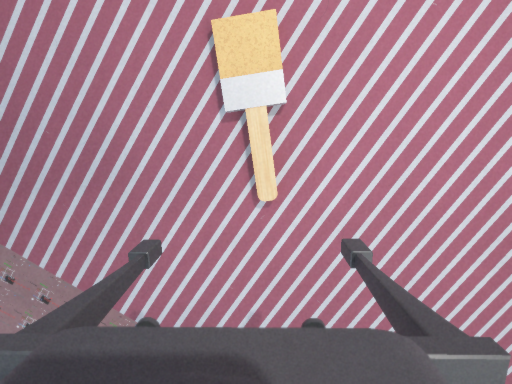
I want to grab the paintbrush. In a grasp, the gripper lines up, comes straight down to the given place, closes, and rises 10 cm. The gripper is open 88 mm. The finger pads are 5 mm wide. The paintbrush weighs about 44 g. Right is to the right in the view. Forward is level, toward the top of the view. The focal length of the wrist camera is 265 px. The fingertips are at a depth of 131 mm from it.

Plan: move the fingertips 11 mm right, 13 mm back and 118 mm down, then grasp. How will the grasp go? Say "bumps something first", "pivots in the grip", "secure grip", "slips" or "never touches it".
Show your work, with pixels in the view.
Open fingertips: (221, 208) and (315, 207)
Their height above the table: 7 mm
Way in: clear.
Between the pads: nothing. They close 5 mm to the side of it.
Answer: never touches it

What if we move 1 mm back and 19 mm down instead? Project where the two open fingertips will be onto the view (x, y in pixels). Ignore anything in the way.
(174, 235) and (331, 234)

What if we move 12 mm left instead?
(138, 246) and (316, 245)
